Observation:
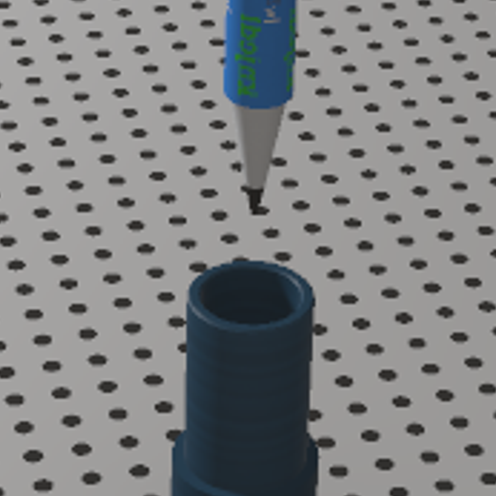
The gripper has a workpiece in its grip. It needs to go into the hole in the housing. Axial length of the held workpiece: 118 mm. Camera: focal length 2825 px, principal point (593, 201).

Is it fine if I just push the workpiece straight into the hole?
Yes. It's lined up and straight, so slide it straight in.
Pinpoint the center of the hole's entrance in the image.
(251, 294)
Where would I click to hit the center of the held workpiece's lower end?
(254, 213)
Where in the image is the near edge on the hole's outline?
(250, 323)
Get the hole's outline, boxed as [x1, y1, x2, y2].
[201, 266, 301, 323]
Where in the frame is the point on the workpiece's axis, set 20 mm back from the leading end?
(258, 104)
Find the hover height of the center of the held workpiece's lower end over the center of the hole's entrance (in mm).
15.5
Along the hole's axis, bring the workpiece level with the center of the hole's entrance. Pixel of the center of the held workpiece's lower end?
(251, 294)
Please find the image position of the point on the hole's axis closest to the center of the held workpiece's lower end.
(254, 213)
